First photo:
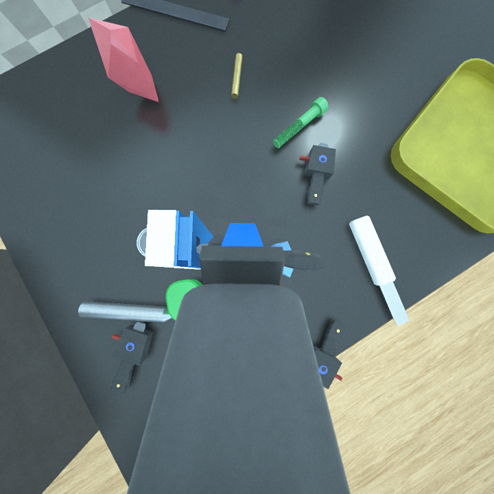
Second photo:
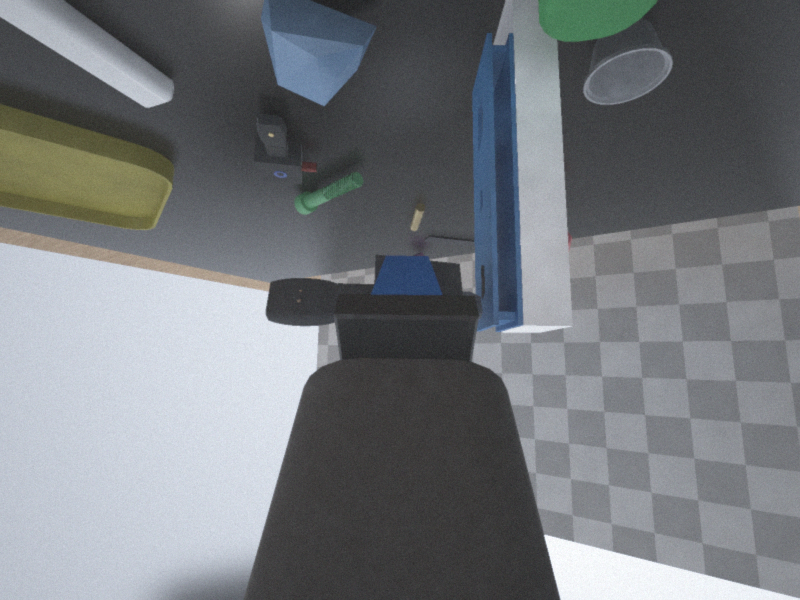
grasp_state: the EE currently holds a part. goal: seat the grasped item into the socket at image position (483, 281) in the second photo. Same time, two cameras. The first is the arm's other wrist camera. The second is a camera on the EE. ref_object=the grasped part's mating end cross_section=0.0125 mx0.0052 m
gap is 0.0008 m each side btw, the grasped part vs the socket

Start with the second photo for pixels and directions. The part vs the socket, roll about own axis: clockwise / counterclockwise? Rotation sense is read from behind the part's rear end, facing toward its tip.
counterclockwise

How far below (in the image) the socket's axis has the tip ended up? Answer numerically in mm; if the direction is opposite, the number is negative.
9.6

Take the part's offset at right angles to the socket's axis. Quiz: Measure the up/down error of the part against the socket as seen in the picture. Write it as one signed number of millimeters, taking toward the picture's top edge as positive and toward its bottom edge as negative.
-9.6 mm

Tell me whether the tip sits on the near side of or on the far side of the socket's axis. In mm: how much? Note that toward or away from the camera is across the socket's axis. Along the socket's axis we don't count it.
near side, 7.1 mm

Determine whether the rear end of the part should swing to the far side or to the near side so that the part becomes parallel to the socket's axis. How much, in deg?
far side, 6°

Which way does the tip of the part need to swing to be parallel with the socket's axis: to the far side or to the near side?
near side

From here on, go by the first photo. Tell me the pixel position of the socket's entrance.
[198, 242]

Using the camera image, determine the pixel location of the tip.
[198, 248]

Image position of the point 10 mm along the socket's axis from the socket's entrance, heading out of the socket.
[212, 242]

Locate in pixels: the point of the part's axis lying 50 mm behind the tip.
[277, 257]

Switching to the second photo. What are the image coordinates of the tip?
[480, 306]

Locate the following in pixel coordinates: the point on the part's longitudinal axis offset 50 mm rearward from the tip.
[345, 302]

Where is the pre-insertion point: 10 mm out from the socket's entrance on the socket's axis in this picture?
[457, 280]

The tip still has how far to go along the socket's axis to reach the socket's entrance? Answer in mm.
2.2 mm

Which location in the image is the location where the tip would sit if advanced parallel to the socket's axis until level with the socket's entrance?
[486, 306]

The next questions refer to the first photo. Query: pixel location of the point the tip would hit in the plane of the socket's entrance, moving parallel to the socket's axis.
[194, 248]

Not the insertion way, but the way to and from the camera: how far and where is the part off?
11.2 mm too close to the camera

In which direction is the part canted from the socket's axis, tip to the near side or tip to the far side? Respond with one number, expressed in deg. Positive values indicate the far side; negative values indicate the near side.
1
